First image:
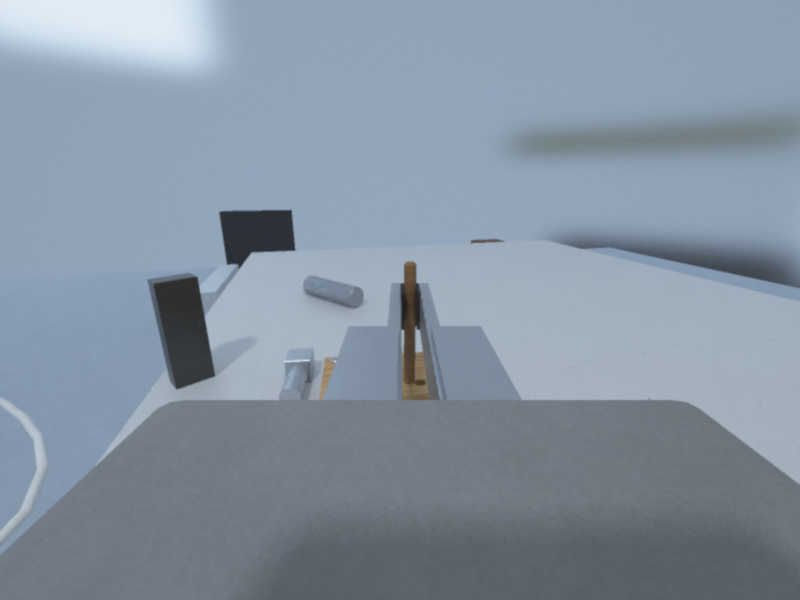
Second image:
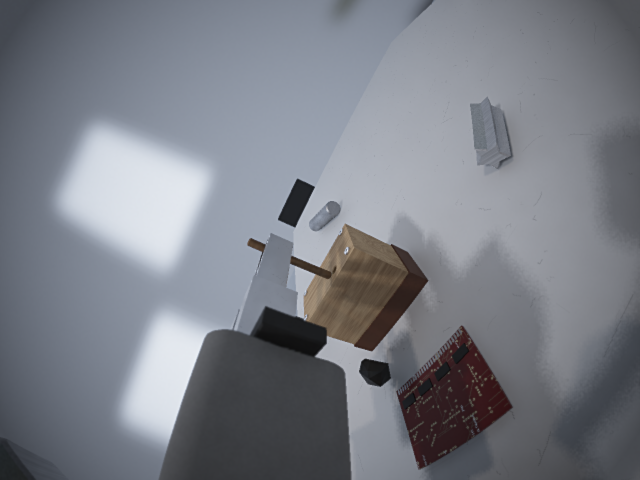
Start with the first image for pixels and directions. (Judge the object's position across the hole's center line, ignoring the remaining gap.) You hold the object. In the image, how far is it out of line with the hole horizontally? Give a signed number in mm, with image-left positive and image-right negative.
+5.1 mm

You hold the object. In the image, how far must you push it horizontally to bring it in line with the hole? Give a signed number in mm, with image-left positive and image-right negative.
-5.1 mm

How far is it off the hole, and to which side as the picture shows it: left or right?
5.1 mm to the left
